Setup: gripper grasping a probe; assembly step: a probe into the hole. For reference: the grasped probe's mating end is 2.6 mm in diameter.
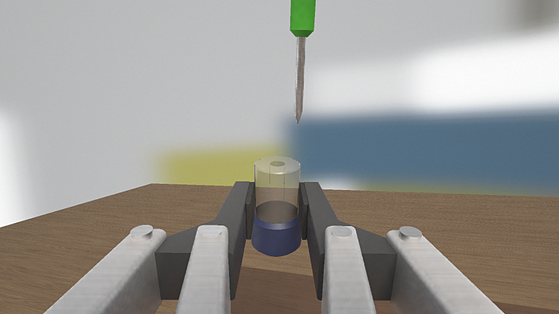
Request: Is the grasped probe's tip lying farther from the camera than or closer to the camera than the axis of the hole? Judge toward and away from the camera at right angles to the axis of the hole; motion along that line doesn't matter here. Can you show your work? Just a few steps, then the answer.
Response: Tip at (297, 123), hole at (277, 163)
Gap along the axis ≈ 14.6 mm
Pushed straight in, it lands at (296, 167)
Its miss has a component of 3.3 px closer to the camera
Scale that way ≈ 1.13 px/mm
Offset = 3.3 / 1.13 = 2.9 mm
Final answer: closer

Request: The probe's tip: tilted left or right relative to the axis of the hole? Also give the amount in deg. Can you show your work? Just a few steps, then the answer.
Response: Tip at (297, 123)
30 mm back along its center line: (302, 16)
If it were straight, that would be at (301, 16)
The difference has a component of 0.8 px right
At about 3.66 px/mm, that's 0.8 / 3.66 = 0.2 mm
Its rear end leans asin(0.2 / 30) = 0° that way
Final answer: 0°
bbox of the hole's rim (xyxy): [269, 161, 284, 166]
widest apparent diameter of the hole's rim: 15 px
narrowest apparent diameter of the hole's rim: 6 px
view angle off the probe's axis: 76°
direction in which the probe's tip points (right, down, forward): [-0.02, 0.94, 0.35]
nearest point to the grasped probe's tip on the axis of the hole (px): (277, 121)
